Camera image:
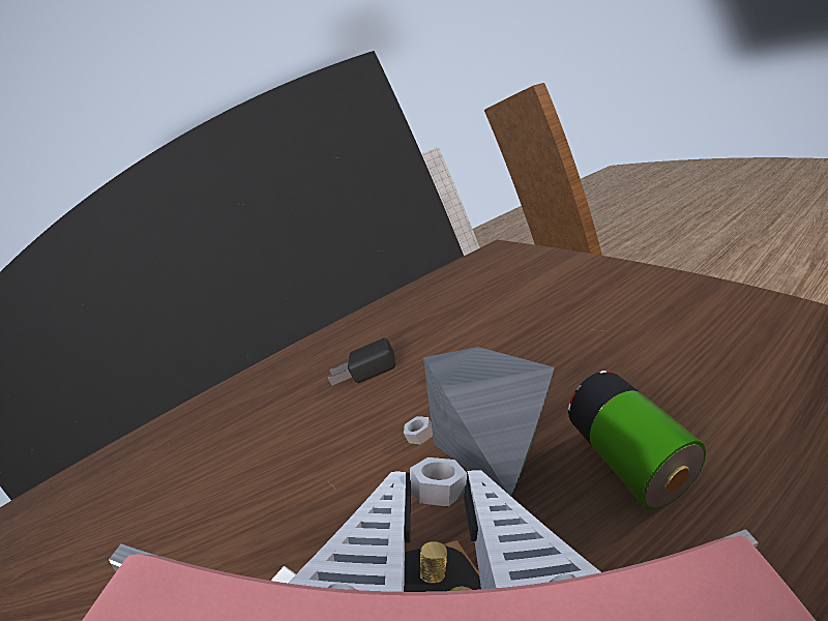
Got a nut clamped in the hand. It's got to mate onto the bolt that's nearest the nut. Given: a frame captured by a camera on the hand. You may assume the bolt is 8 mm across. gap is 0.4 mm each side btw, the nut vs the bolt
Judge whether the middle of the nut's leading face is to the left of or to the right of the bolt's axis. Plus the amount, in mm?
0.1 mm right
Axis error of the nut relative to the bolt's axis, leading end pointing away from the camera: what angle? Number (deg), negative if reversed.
-2
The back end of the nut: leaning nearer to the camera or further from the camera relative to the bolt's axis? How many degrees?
2° further
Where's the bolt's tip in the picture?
(433, 549)
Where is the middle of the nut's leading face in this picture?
(437, 491)
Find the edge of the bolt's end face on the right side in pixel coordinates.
(447, 550)
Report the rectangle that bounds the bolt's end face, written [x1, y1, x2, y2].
[420, 541, 447, 559]
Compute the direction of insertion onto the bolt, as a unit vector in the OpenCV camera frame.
[-0.01, 0.98, 0.21]
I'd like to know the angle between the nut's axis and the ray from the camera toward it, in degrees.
54
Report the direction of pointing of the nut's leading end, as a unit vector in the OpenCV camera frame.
[-0.02, 0.99, 0.17]
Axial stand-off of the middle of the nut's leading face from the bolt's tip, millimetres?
22.5 mm
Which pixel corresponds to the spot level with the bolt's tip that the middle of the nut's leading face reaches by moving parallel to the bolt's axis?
(434, 548)
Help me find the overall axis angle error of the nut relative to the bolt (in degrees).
2
